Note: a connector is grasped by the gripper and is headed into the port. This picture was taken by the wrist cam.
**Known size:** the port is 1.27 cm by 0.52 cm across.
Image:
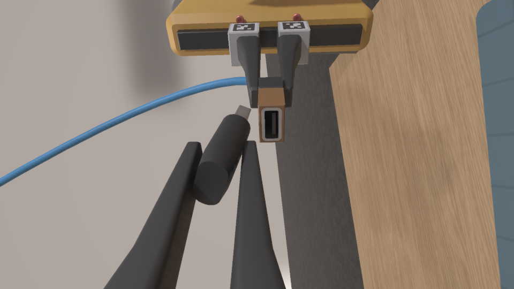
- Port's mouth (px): (271, 124)
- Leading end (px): (241, 120)
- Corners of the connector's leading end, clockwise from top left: (239, 104), (251, 108), (242, 135), (231, 131)
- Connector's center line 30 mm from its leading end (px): (217, 168)
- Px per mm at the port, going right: 2.7
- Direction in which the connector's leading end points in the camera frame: [0.18, -0.51, 0.84]
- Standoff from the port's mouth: 2 mm
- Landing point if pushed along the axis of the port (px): (241, 117)
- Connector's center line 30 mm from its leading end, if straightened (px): (234, 178)
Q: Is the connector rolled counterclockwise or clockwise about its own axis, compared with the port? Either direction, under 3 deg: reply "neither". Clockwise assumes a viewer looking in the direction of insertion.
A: Clockwise
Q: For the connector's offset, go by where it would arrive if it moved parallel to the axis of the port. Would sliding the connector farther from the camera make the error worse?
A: No
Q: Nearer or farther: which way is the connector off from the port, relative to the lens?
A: Nearer
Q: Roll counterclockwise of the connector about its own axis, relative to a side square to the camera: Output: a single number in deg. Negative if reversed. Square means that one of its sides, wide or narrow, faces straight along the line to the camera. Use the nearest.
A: 7
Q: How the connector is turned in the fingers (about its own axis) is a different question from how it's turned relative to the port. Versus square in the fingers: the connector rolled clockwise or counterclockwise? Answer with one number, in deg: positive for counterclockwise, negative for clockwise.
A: -20
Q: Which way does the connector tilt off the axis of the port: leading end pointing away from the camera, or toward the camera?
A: Away
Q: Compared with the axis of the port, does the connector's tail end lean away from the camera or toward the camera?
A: Toward
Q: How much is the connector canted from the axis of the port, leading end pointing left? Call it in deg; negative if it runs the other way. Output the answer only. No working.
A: -9
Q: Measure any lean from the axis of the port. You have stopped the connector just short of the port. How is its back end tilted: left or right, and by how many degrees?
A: Left, 9°
